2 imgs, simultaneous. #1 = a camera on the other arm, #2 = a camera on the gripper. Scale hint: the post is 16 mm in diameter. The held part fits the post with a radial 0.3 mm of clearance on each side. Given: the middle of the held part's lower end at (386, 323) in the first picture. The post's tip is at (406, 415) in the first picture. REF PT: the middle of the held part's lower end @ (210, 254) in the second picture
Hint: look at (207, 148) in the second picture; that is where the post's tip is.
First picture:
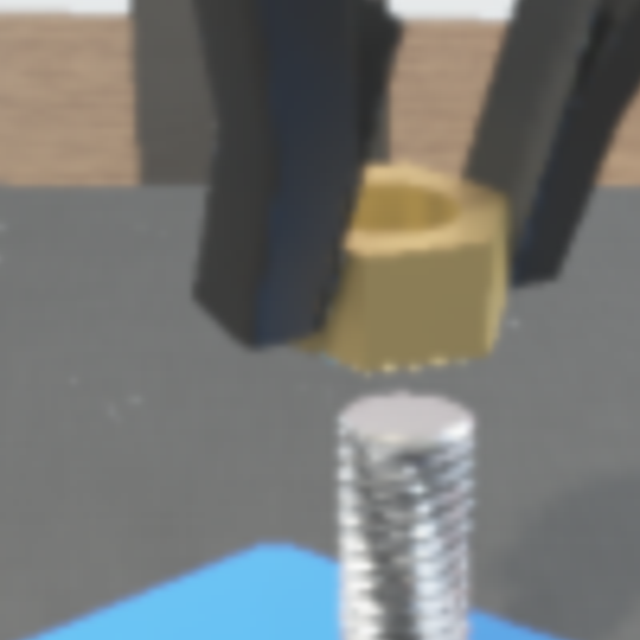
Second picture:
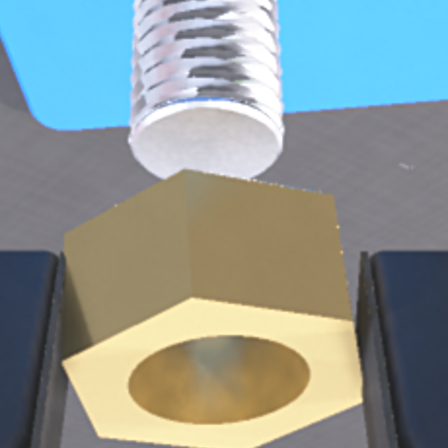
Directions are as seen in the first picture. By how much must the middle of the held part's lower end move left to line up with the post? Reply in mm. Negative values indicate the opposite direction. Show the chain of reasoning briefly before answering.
Leading end at (386, 323), post at (406, 415)
Gap along the axis ≈ 10.2 mm
Pushed straight on, it lands at (385, 408)
Its miss has a component of 20.5 px left
Scale that way ≈ 8.58 px/mm
Offset = 20.5 / 8.58 = 2.4 mm
Answer: -2.4
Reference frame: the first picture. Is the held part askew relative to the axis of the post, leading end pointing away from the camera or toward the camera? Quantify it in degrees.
away, 5°
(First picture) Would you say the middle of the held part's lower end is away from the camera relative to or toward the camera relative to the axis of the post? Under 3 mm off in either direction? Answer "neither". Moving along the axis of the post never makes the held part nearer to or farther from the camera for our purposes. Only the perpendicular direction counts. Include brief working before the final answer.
The first picture: leading end at (386, 323), post at (406, 415)
The second picture: leading end at (210, 254), post at (207, 148)
Let g be the gap along the axis, d the offset away from the first picture's camera, and s the offset to the right in the first picture
s ≈ -2.4 mm
In the first picture it looks 10.4 mm out along the axis: 0.94 g + 0.33 d = 10.4
In the second picture it looks 0.2 mm across the axis (right is positive): -0.68 d - 0.74 s = 0.2
Solving: g = 10.3 mm, d = 2.3 mm
Answer: neither
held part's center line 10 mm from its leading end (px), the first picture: (386, 238)
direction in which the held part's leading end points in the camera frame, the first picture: [-0.06, 0.81, 0.58]
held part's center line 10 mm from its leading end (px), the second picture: (216, 346)
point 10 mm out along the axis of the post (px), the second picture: (207, 235)
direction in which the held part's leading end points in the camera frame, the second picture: [-0.07, -0.72, 0.69]
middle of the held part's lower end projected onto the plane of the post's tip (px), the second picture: (209, 166)
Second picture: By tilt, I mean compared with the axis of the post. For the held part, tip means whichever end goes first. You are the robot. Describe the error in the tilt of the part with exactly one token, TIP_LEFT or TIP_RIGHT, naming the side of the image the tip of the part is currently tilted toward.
TIP_LEFT
